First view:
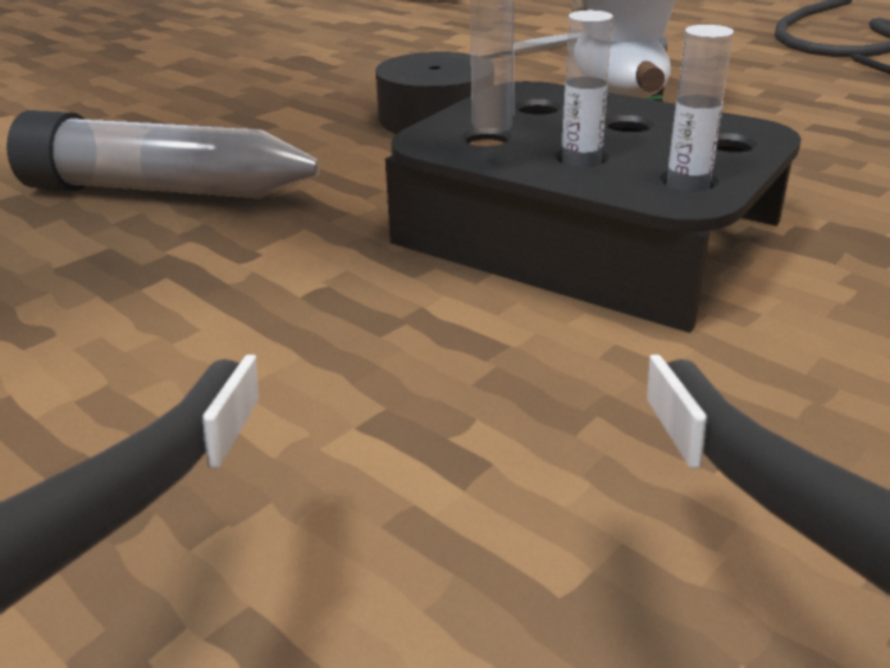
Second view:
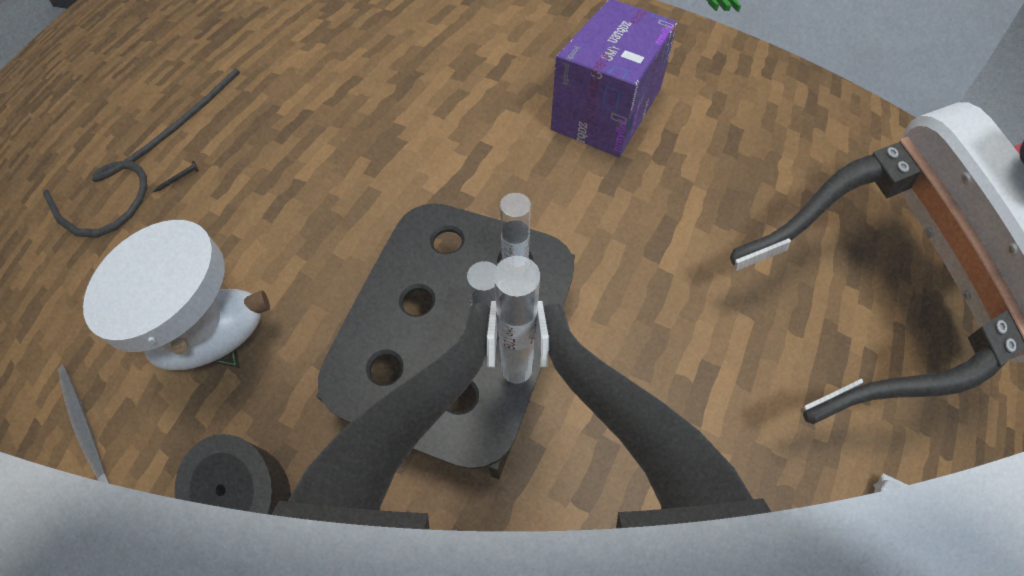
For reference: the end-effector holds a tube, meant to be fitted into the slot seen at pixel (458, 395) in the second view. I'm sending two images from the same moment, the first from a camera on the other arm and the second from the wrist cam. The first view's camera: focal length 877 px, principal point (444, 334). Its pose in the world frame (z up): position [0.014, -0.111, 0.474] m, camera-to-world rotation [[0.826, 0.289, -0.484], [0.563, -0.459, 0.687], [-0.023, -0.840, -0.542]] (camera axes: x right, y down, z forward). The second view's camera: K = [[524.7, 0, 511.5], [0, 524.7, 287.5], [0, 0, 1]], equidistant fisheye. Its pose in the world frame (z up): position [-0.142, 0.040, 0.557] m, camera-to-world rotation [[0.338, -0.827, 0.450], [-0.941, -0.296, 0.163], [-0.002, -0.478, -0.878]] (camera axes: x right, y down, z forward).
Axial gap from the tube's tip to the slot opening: 9.5 mm
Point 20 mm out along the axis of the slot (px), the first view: (486, 58)
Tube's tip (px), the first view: (492, 126)
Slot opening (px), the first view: (486, 136)
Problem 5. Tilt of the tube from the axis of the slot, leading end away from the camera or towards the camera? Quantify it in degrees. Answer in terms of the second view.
1 deg away
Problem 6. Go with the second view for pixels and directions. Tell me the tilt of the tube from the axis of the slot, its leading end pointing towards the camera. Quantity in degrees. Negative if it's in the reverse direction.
-1
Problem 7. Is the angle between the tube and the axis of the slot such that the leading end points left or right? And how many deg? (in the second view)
0 deg
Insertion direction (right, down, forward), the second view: [0.00, 0.48, 0.88]
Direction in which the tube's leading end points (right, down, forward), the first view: [0.04, 0.84, 0.53]
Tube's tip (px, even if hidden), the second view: (516, 369)
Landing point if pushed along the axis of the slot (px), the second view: (516, 379)
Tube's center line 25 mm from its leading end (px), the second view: (516, 339)
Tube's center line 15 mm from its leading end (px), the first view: (492, 61)
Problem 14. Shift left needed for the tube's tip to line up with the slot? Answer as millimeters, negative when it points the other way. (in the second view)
19.3
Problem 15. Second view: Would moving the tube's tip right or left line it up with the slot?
Left
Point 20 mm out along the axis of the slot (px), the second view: (452, 375)
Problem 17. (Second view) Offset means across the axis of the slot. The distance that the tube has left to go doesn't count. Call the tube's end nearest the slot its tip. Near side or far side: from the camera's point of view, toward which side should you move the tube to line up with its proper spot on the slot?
Near side
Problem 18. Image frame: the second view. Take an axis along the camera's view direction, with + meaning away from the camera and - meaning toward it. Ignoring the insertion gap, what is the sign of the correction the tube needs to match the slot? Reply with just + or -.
-
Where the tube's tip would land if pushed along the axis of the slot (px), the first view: (492, 165)
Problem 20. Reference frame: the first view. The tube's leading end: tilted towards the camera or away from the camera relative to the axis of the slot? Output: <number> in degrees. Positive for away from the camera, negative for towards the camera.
-1
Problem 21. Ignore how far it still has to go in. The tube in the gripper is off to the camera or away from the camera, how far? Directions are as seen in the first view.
To the camera, 19.4 mm.
